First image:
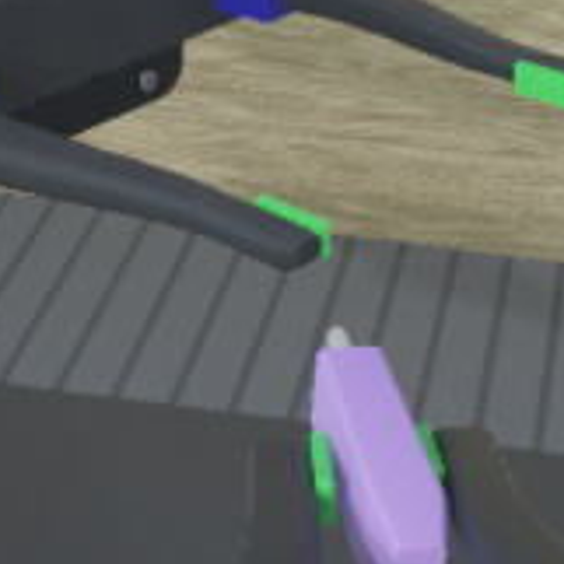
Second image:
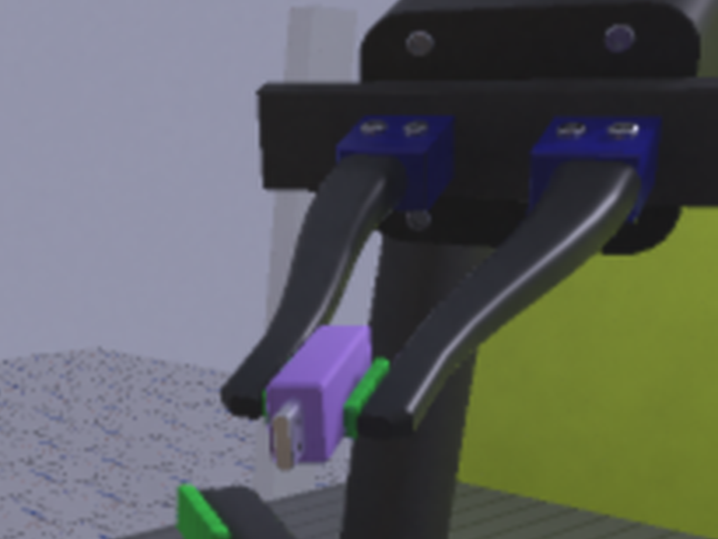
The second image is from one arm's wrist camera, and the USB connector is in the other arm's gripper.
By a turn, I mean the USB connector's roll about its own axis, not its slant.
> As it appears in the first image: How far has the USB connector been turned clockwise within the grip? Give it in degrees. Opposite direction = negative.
6.4

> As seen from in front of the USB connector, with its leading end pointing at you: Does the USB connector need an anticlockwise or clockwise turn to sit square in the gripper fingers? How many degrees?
6.4 degrees clockwise

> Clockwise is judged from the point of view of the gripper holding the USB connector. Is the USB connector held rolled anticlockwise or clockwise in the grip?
Clockwise
